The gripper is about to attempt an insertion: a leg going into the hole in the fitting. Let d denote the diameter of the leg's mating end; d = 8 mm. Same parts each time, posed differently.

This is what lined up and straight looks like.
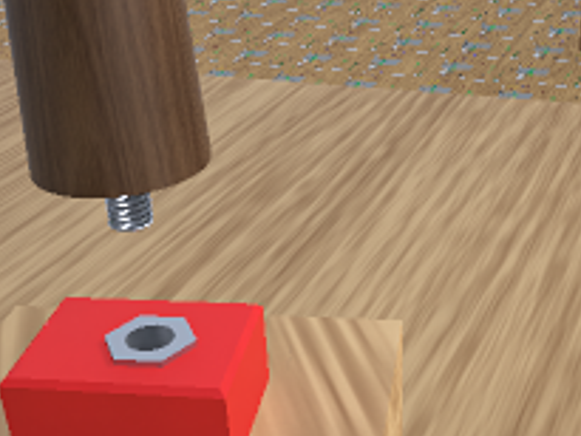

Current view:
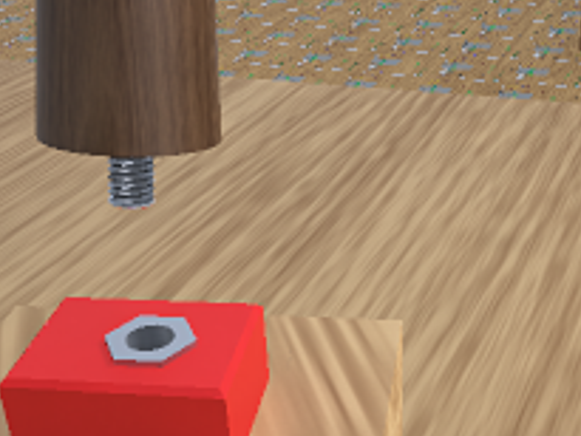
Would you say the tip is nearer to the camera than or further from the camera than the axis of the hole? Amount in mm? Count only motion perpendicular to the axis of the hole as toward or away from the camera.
nearer, 1.2 mm

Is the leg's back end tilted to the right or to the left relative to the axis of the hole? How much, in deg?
right, 8 degrees

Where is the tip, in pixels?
(131, 203)

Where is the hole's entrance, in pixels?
(150, 337)

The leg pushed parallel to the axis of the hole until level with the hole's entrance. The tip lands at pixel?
(153, 340)

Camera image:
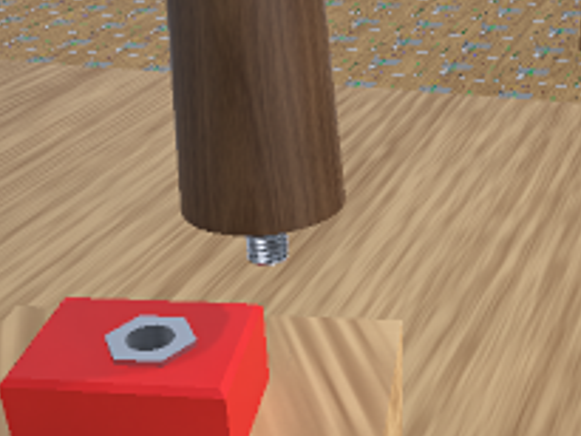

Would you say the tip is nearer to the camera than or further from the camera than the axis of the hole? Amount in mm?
further, 7.5 mm

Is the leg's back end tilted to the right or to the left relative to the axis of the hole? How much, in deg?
0 degrees

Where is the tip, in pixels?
(268, 258)

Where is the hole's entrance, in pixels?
(150, 337)

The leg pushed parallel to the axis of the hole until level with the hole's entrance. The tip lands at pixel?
(271, 303)

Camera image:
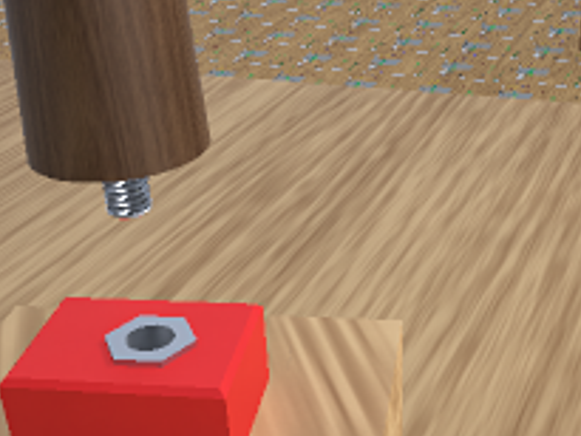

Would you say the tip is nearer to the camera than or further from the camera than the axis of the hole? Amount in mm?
further, 0.1 mm

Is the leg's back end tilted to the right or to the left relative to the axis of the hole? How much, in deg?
0 degrees

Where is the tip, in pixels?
(129, 210)

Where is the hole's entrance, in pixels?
(150, 337)

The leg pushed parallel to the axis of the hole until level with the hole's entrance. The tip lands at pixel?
(150, 337)

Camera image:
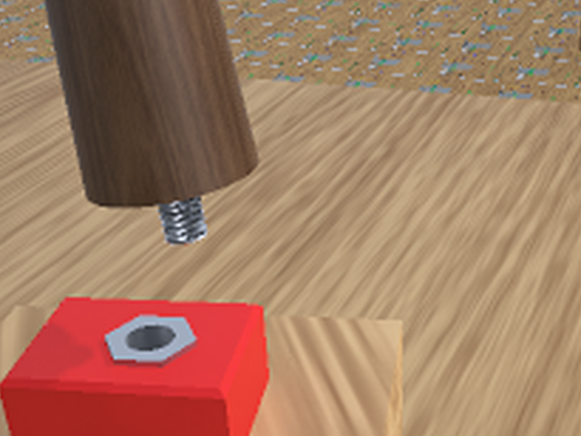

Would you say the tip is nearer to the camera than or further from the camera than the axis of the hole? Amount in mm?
0.0 mm

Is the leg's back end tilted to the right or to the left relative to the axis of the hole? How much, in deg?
left, 5 degrees

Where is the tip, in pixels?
(186, 237)

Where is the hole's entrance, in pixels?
(150, 337)

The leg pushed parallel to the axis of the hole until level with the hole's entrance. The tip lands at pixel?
(199, 330)

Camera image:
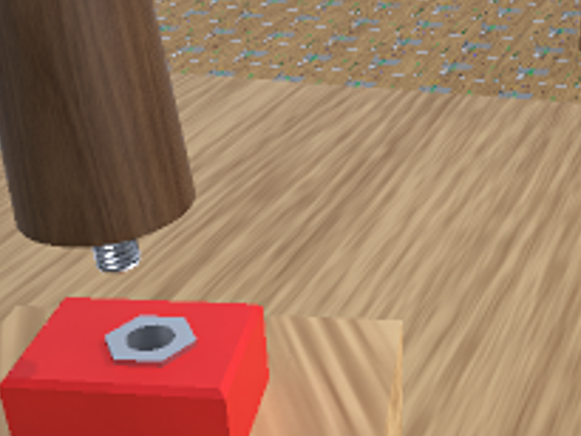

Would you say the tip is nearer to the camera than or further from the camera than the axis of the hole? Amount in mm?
nearer, 2.0 mm

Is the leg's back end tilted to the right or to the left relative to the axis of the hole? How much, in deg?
left, 2 degrees

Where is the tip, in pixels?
(118, 263)

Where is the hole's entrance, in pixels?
(150, 337)

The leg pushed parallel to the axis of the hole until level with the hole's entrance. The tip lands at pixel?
(133, 345)

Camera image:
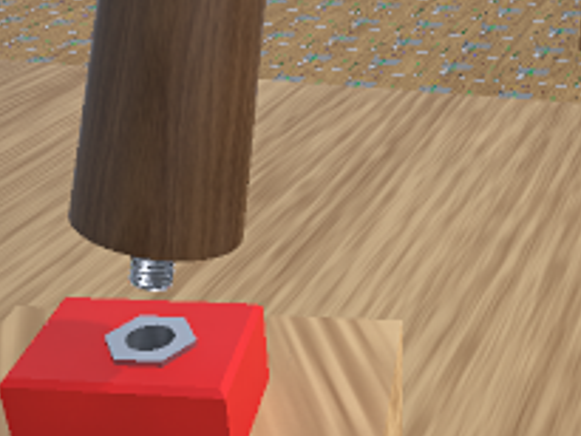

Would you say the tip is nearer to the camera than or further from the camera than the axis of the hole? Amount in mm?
nearer, 0.5 mm

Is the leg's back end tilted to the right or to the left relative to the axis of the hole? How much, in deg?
right, 14 degrees

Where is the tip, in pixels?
(150, 282)

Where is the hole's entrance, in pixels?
(150, 337)

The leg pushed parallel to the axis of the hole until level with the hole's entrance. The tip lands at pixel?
(159, 337)

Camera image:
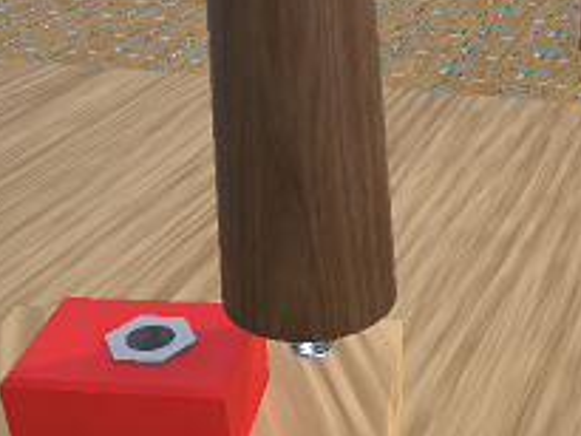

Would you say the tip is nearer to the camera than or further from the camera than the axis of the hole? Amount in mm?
nearer, 10.1 mm

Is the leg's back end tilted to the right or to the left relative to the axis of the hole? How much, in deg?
0 degrees

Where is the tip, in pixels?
(312, 346)

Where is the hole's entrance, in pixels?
(150, 337)

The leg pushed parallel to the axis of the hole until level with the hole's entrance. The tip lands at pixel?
(312, 348)
